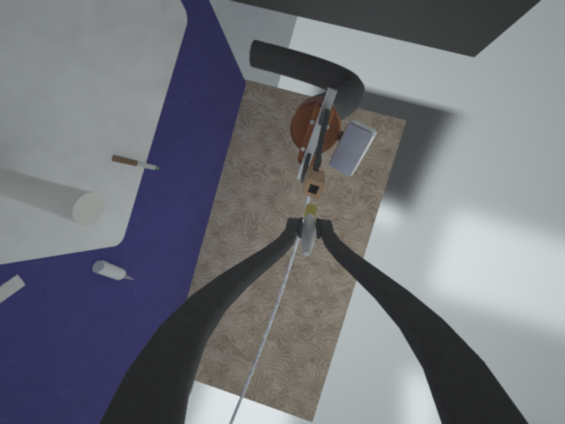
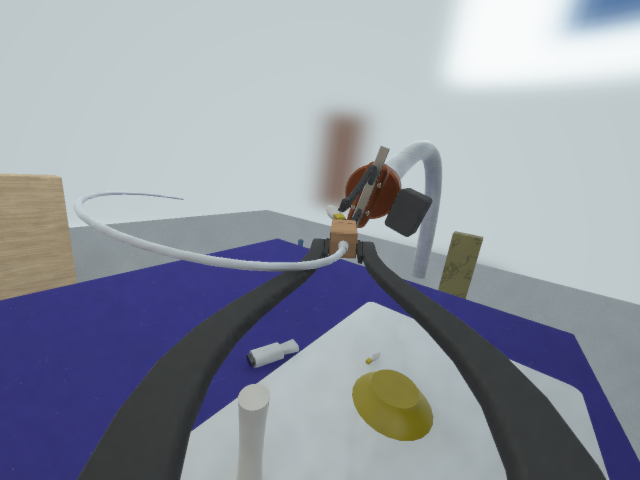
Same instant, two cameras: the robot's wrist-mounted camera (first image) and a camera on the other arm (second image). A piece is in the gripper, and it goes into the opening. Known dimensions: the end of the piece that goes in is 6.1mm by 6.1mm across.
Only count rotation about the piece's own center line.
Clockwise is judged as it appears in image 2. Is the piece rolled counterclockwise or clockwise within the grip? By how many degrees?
counterclockwise, 15.4°

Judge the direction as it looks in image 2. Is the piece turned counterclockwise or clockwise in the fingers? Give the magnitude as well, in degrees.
counterclockwise, 15.4°
